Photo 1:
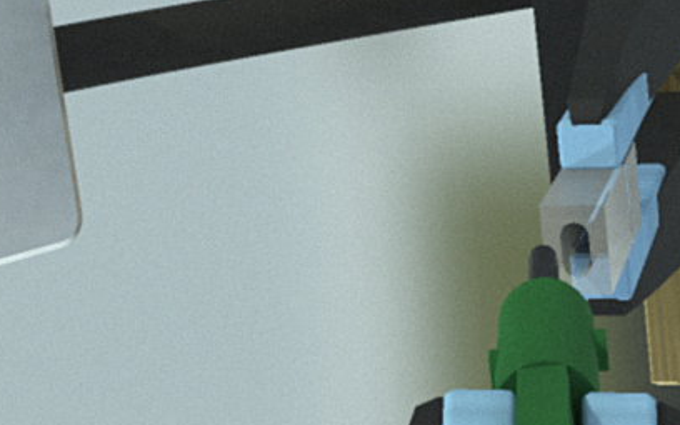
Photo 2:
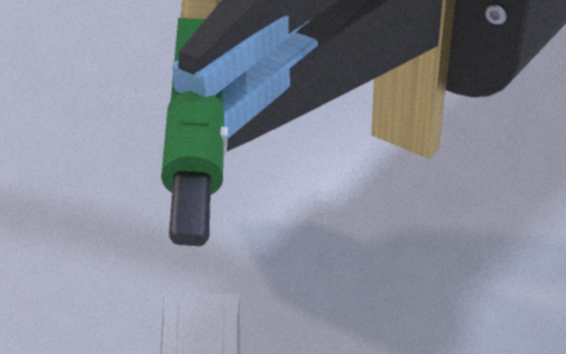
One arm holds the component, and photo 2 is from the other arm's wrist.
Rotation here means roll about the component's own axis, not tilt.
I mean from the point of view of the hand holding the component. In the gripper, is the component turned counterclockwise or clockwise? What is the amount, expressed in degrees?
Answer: 8 deg counterclockwise

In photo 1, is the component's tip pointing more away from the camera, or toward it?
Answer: Away

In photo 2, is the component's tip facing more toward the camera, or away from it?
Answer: Toward
